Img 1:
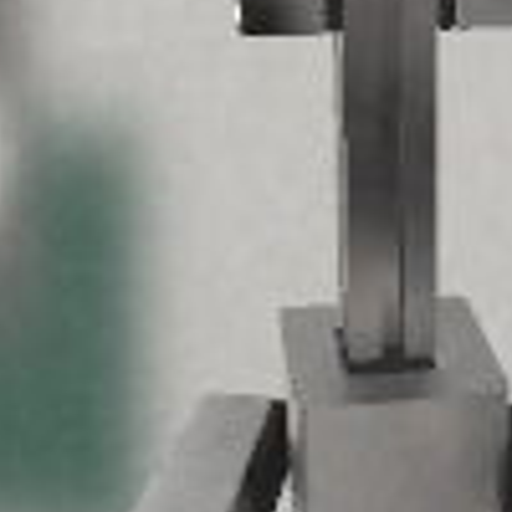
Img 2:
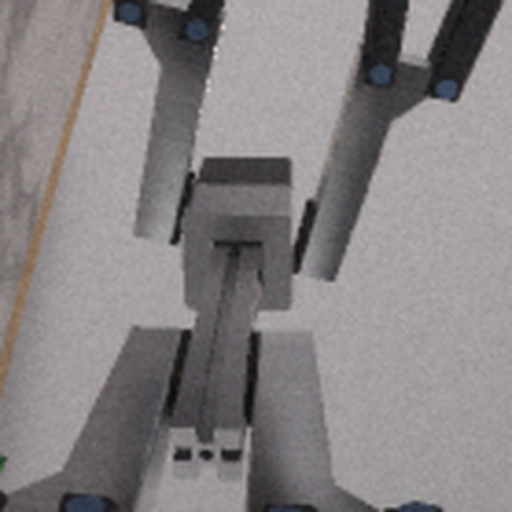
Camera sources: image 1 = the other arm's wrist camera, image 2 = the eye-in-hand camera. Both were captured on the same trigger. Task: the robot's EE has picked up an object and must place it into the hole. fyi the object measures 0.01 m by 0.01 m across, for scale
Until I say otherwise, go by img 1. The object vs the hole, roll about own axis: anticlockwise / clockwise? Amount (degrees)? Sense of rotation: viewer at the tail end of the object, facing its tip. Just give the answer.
0.0°

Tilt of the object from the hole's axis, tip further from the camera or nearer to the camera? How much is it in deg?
0.0°
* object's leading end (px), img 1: [387, 336]
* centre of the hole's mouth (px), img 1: [387, 347]
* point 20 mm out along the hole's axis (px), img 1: [384, 196]
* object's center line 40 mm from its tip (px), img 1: [383, 11]
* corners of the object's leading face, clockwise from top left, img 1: [339, 320], [421, 314], [437, 354], [350, 361]
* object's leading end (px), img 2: [236, 267]
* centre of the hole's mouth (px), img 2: [237, 264]
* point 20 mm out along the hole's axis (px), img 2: [230, 304]
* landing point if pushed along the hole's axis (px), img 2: [237, 264]
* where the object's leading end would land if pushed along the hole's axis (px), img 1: [387, 347]
